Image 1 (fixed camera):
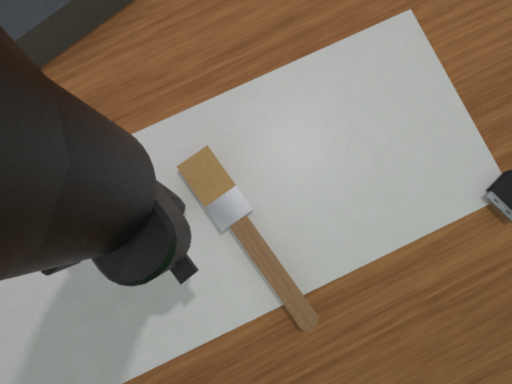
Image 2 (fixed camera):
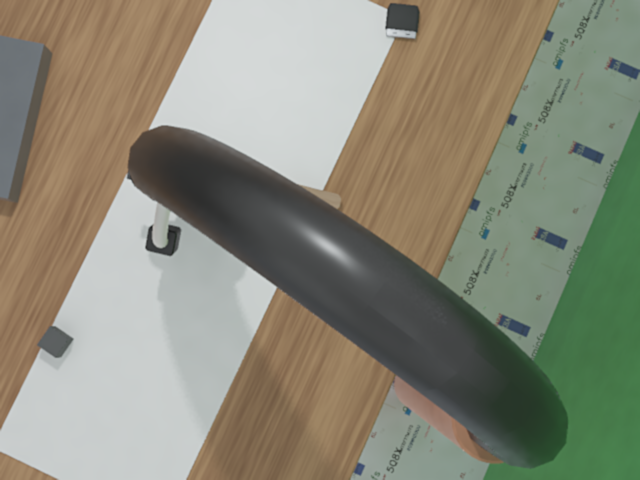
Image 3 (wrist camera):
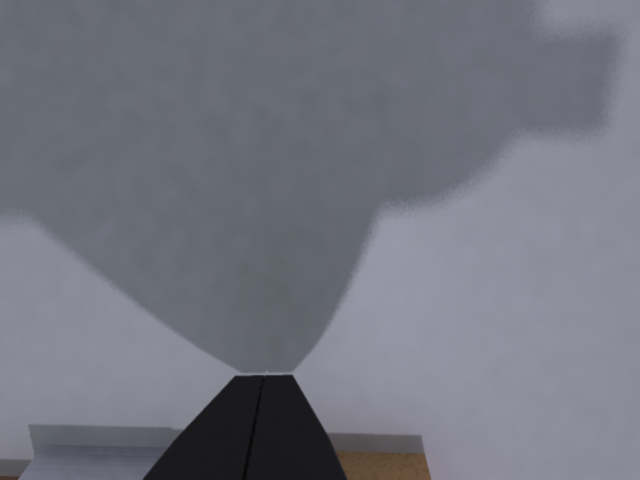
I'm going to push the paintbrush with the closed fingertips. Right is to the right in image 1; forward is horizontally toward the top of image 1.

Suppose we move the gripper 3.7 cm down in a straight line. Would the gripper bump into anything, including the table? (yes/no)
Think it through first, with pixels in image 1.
Path of the gripper's tip: (178, 204) to (187, 206)
Height above the table: 0.8 cm to -2.8 cm
After 0.9 cm, a finger hits the table at (178, 209).
Answer: yes
